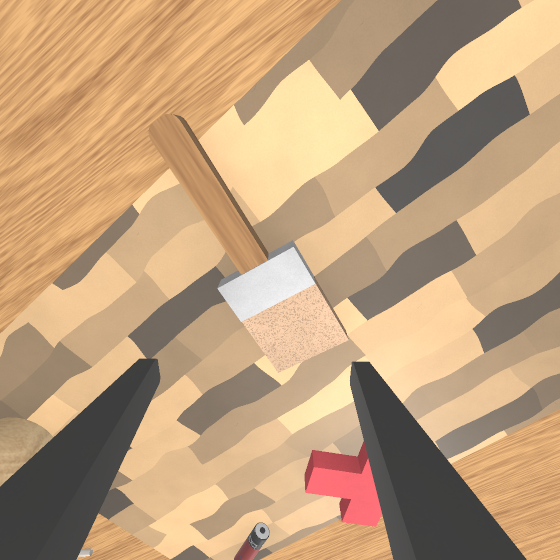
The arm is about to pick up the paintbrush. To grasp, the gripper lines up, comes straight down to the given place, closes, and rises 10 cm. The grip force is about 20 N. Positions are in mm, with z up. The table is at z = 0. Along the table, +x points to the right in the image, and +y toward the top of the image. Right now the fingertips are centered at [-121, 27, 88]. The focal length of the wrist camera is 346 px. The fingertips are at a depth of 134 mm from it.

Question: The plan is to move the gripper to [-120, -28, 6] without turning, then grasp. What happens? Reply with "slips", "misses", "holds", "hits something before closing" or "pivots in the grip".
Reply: slips

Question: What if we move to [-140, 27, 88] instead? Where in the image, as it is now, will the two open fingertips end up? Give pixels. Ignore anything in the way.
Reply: [109, 368] and [301, 370]

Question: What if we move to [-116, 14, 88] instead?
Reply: [175, 394] and [360, 396]

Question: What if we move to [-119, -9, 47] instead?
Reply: [197, 375] and [334, 377]

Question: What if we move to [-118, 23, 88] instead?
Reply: [166, 377] and [356, 380]
